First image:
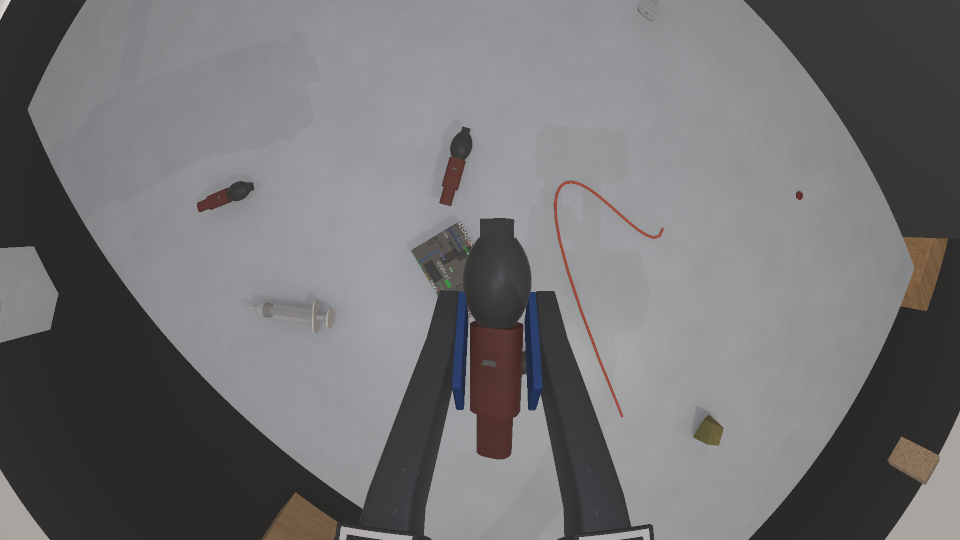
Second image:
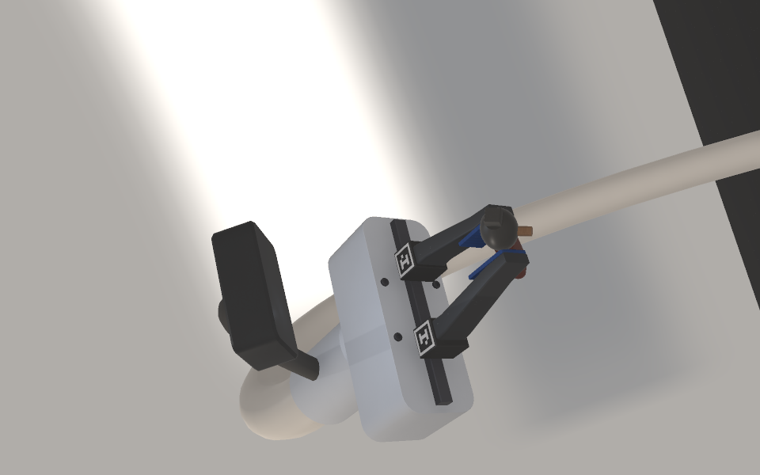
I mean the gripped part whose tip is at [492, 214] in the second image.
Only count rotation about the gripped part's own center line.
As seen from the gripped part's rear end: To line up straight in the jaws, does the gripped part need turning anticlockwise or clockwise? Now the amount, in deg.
Clockwise, 22°

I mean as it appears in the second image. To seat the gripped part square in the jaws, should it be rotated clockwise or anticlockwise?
Anticlockwise

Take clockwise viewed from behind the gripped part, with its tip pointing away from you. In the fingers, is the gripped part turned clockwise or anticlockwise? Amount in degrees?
Anticlockwise, 22°
